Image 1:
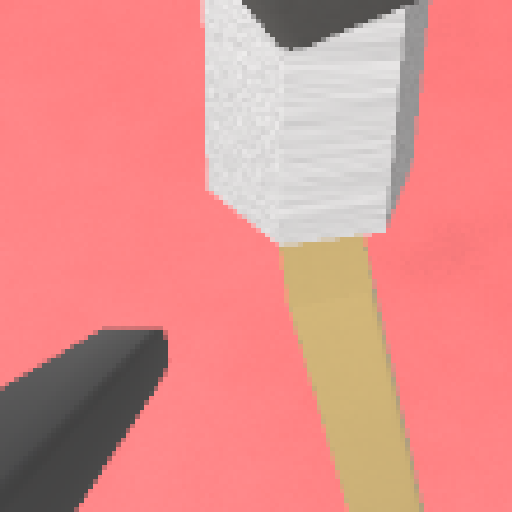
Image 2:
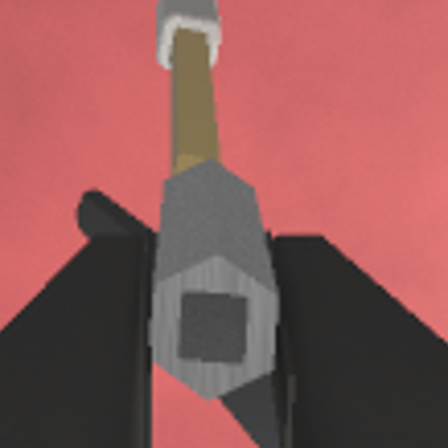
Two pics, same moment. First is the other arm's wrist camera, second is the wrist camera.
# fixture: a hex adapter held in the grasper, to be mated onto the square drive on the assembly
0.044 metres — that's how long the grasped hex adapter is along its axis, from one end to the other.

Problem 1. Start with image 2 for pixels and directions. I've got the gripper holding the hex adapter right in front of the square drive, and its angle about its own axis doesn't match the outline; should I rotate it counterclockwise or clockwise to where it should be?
Rotate it 7° clockwise.
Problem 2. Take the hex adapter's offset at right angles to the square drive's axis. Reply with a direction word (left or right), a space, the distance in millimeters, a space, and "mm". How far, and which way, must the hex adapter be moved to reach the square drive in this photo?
left 1 mm
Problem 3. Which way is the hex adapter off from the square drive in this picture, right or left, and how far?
Right, 1 mm
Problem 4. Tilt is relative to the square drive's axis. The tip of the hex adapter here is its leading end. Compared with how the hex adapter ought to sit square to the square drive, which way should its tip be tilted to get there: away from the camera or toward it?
Toward it
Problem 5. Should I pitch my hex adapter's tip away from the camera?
No.
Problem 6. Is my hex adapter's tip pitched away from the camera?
Yes.
